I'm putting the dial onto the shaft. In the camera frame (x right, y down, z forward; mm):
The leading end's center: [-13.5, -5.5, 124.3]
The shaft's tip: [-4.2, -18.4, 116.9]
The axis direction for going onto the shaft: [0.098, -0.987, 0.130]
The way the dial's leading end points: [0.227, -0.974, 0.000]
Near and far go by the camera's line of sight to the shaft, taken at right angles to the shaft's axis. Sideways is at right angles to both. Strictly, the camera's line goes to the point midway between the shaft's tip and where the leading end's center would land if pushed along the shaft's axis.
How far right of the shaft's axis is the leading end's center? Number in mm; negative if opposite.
-7.1
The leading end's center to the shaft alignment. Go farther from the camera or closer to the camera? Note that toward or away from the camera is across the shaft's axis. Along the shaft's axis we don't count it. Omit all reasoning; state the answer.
closer
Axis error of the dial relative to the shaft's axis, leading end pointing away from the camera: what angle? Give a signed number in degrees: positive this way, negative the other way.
-8
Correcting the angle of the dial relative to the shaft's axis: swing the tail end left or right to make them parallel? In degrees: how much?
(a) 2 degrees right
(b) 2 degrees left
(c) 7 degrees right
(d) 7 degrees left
c
